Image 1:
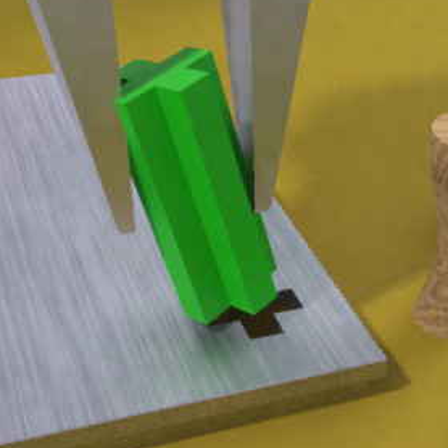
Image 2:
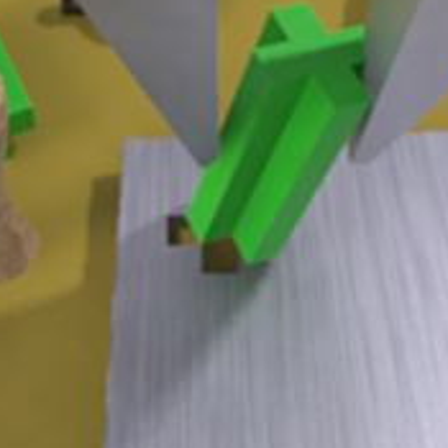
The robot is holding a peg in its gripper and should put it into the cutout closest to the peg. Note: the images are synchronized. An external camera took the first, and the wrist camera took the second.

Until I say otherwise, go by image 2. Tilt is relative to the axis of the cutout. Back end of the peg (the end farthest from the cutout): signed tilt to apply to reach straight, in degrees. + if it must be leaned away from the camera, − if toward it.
4.7°
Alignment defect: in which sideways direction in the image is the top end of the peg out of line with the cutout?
Right
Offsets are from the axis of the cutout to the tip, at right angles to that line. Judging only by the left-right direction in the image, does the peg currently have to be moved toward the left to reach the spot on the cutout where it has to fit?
Yes
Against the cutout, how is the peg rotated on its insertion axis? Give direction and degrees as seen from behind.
Anticlockwise 25.7°
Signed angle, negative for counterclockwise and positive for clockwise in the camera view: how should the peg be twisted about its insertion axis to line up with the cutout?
25.7°
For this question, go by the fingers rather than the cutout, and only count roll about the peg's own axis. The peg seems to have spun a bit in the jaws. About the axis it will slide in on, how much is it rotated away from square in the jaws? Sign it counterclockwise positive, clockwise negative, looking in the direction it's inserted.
25.1°
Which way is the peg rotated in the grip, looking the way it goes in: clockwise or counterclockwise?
counterclockwise
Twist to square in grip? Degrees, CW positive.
+25.1°
